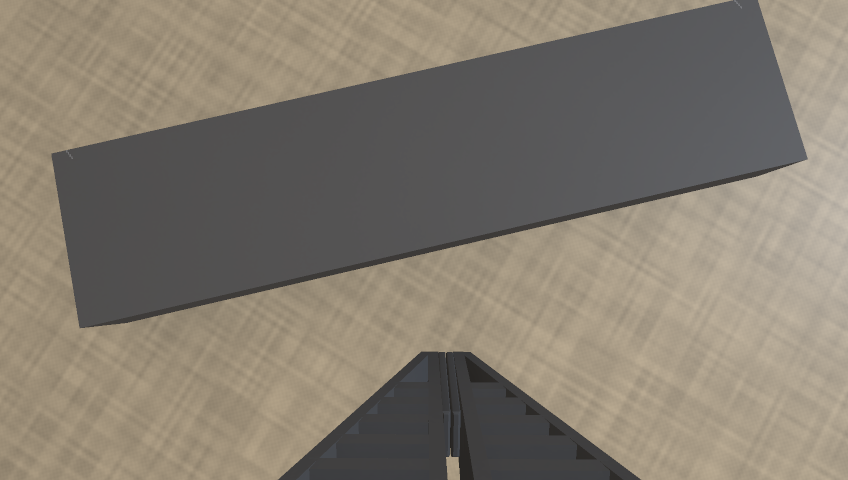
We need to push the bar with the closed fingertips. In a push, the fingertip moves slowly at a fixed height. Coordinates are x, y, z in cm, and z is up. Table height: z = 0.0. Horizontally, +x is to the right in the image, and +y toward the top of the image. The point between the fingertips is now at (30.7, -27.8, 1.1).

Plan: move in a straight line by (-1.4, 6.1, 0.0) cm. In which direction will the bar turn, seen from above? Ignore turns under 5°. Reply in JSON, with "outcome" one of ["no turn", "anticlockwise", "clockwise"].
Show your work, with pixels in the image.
The push goes from (445, 370) to (388, 115).
In the image, it goes mostly up.
The center of mass is at (428, 165).
The push's line passes left of the center of mass.
Pushing up, left of the center of mass, turns it clockwise.
Answer: {"outcome": "clockwise"}
